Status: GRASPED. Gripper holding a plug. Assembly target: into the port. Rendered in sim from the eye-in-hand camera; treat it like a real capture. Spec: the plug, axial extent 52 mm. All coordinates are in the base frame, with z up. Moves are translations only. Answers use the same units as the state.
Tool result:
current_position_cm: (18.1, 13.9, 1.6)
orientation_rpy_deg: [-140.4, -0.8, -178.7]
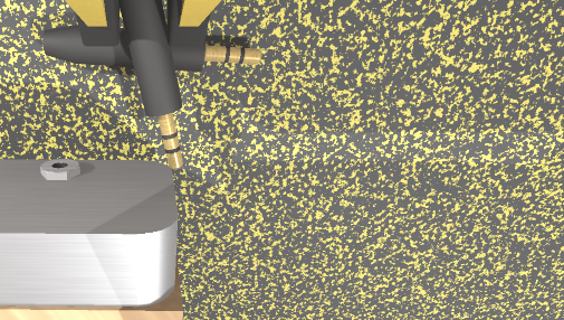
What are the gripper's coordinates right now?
(18.1, 13.9, 1.6)
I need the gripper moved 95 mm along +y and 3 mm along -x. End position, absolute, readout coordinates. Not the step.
(17.8, 23.4, 1.6)
